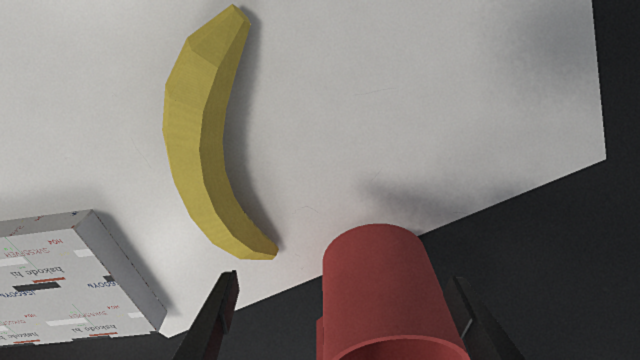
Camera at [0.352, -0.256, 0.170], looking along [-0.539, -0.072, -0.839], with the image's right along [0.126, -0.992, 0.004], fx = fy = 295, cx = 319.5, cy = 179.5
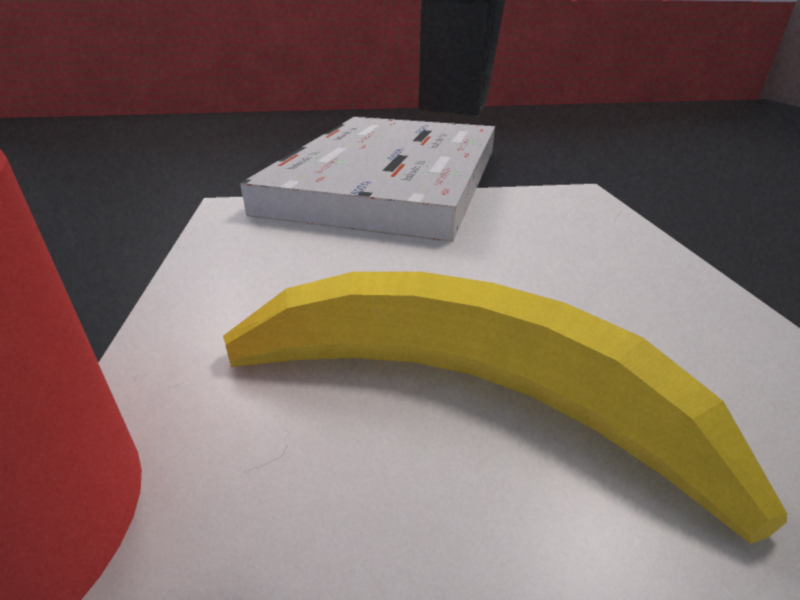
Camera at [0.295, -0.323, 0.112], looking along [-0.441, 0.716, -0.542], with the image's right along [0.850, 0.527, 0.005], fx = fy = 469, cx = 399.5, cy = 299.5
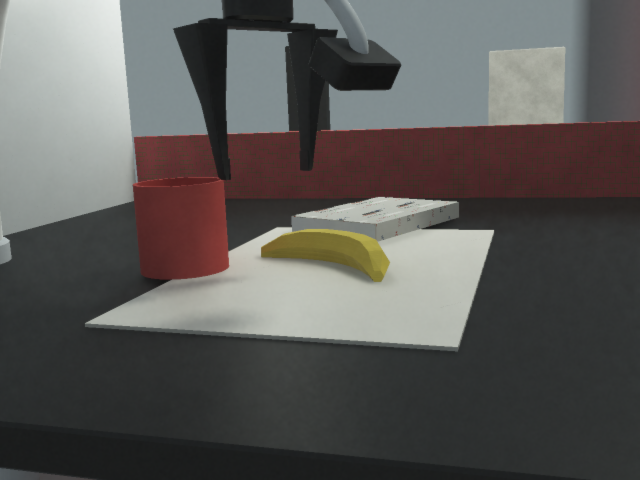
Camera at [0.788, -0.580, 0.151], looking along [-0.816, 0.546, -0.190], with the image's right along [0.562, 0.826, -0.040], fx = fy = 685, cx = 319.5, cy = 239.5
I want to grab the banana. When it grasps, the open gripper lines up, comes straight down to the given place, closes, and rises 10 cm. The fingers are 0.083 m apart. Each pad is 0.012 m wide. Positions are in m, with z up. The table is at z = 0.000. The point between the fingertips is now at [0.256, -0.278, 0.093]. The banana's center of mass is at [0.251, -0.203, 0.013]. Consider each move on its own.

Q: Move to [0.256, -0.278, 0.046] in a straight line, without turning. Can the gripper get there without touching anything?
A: Yes.

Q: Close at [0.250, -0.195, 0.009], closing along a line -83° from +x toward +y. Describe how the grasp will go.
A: It's held firmly, and lifts cleanly.

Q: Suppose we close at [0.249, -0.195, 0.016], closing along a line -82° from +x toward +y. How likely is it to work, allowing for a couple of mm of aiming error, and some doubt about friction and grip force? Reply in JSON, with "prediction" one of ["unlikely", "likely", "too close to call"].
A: {"prediction": "too close to call"}

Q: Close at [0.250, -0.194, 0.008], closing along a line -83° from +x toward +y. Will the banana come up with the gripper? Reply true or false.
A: true

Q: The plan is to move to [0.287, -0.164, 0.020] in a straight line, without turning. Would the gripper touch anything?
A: Yes.

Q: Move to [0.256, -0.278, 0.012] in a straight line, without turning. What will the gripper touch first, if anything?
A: Nothing

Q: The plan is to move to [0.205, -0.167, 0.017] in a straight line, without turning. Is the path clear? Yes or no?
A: No

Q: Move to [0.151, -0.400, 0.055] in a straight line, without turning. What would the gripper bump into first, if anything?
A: The mug
